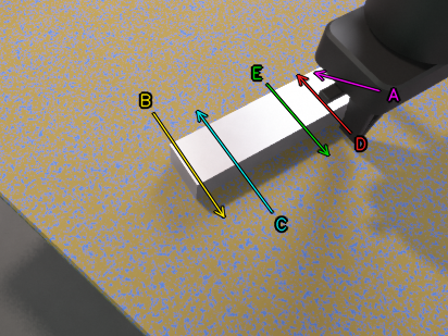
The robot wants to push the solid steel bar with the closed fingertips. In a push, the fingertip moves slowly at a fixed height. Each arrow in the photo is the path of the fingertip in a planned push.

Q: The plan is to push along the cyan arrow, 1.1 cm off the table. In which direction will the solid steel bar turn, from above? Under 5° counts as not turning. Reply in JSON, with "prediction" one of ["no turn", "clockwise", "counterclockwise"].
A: {"prediction": "clockwise"}
